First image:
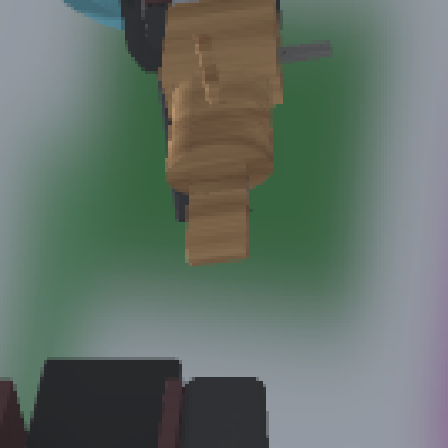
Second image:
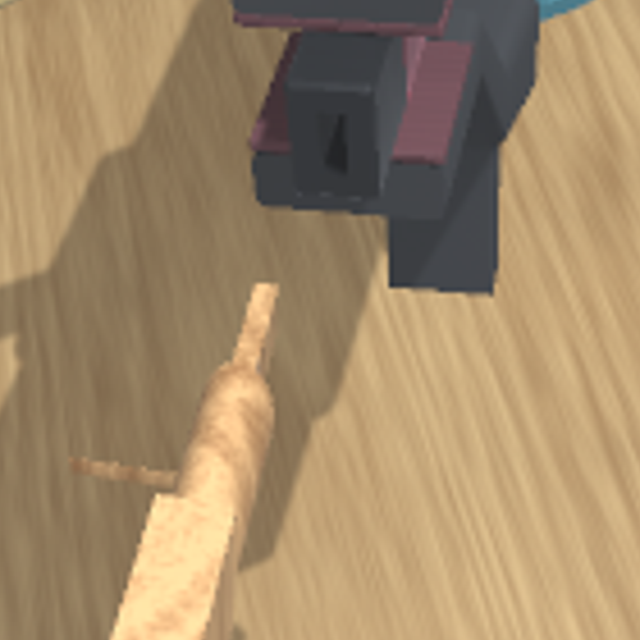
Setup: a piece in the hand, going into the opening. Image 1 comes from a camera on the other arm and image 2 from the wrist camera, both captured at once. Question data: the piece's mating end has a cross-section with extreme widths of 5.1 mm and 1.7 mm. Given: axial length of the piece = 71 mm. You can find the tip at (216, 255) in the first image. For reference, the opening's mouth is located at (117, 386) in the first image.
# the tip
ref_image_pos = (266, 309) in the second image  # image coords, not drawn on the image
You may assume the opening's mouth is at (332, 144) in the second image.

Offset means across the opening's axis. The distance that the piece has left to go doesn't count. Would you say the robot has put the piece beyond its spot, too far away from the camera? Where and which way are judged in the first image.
No

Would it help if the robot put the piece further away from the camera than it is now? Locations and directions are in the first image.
Yes
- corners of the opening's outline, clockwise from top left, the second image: (315, 112), (344, 114), (348, 175), (320, 173)
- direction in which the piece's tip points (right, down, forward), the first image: [0.04, 0.62, -0.79]
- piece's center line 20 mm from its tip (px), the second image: (215, 493)
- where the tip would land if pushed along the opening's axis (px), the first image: (207, 356)

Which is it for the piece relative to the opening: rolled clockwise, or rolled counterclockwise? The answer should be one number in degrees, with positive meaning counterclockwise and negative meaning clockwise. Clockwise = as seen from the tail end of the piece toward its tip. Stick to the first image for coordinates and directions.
-7
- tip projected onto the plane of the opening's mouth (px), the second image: (297, 216)
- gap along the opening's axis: 1.1 cm
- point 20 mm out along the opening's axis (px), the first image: (146, 218)

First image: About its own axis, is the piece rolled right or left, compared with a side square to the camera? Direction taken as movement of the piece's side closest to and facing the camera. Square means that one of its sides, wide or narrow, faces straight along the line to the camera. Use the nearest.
left

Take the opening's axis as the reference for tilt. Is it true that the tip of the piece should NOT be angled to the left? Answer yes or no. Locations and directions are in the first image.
no

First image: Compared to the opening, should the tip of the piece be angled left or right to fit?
Left.

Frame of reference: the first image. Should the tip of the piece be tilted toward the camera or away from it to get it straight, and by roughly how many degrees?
Away from the camera, 3°

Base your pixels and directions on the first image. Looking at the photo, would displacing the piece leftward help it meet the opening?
Yes

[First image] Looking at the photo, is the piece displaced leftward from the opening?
No
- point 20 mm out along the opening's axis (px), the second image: (275, 316)
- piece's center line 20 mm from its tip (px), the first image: (221, 124)

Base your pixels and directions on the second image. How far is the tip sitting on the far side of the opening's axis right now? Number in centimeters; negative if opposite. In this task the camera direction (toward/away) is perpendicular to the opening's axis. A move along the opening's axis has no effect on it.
+0.8
